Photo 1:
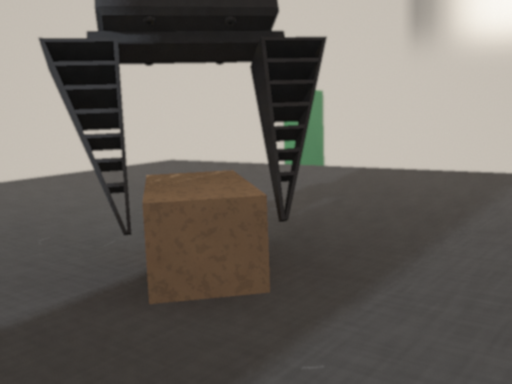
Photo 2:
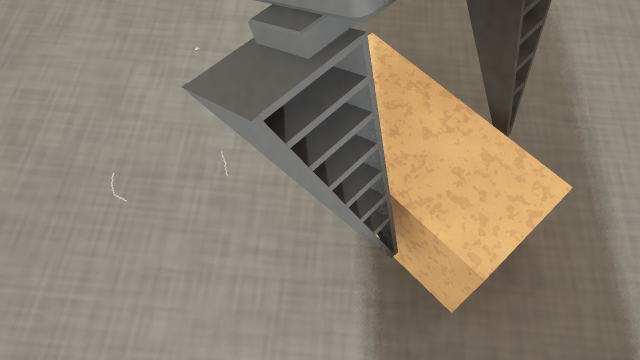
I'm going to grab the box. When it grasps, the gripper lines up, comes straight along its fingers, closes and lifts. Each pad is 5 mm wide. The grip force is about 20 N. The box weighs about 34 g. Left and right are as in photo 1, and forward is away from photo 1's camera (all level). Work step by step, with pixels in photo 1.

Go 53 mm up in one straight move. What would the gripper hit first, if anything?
Path of the gripper's tip: (208, 227) to (201, 96)
Height above the table: 20 mm to 73 mm
Nothing is in the way.
Answer: Nothing
